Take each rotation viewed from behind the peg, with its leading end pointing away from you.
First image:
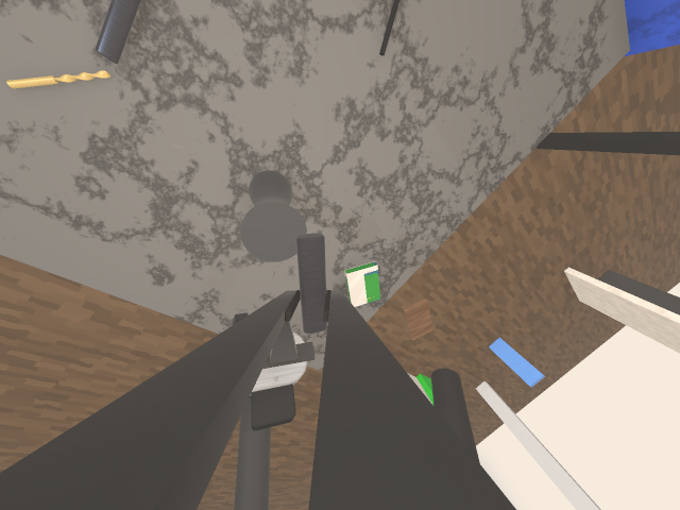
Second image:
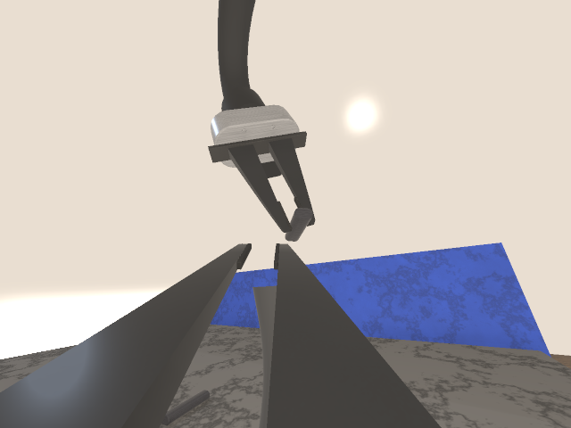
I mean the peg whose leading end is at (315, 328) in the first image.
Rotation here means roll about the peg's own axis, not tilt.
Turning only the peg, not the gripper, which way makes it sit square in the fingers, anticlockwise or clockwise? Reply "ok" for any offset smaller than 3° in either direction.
clockwise
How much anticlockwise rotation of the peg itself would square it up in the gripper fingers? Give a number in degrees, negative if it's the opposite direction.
-19
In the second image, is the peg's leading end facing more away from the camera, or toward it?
toward
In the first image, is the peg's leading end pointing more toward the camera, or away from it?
away
